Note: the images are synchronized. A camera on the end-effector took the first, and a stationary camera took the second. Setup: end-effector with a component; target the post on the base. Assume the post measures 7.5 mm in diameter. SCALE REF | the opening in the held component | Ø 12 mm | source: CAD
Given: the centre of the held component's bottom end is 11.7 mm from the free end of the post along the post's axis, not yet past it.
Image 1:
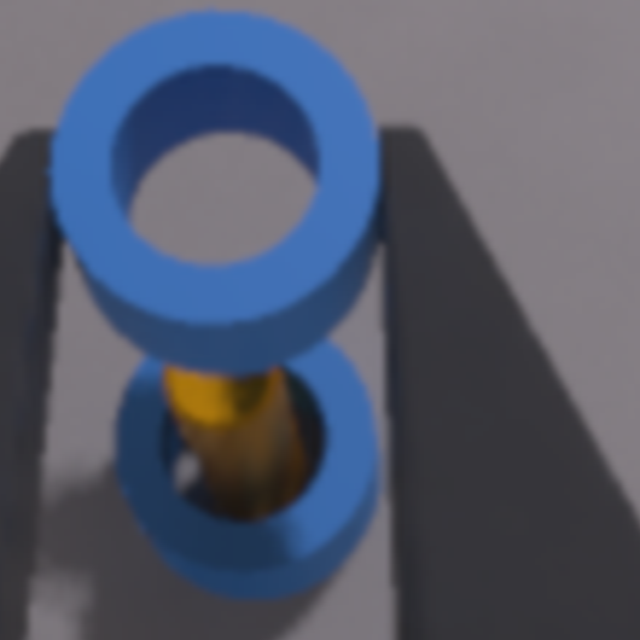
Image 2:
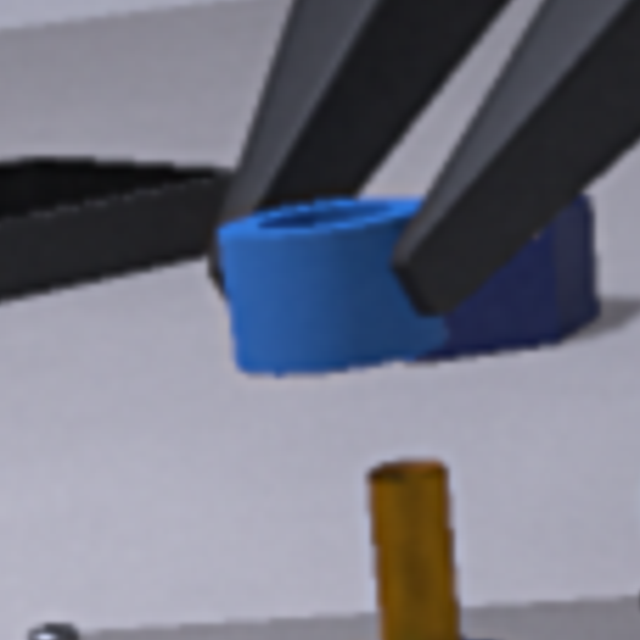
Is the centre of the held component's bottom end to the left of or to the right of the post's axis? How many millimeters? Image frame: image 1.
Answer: 3.2 mm right

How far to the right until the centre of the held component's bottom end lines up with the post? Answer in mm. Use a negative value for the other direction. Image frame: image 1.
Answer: -3.2

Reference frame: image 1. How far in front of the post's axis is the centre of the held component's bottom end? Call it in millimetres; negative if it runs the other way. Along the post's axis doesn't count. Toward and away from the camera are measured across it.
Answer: -5.5

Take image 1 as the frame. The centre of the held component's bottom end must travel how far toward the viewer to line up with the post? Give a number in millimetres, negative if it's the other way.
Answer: 5.5
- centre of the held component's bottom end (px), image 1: (227, 226)
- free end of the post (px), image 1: (220, 373)
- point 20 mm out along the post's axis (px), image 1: (190, 289)
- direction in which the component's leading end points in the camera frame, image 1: [0.04, 0.39, 0.92]
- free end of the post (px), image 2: (406, 466)
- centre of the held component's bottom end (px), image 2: (340, 354)
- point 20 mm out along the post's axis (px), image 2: (388, 250)
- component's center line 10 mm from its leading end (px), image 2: (327, 244)
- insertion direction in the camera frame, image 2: [0.14, 0.94, 0.31]
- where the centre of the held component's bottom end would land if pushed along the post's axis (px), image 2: (351, 482)
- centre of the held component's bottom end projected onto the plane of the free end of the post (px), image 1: (242, 278)
